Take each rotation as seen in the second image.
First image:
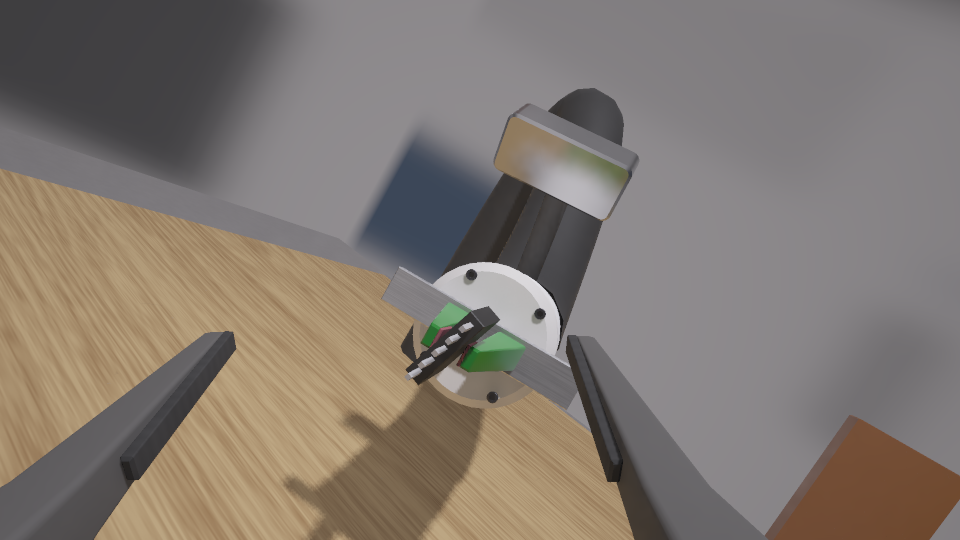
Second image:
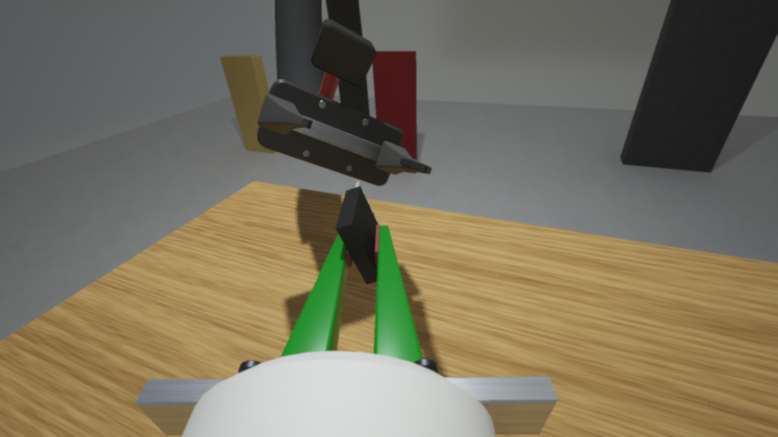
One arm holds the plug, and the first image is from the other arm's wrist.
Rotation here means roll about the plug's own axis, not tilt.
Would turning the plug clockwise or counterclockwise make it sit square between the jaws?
Clockwise
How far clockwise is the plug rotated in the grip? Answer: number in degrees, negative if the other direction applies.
-19
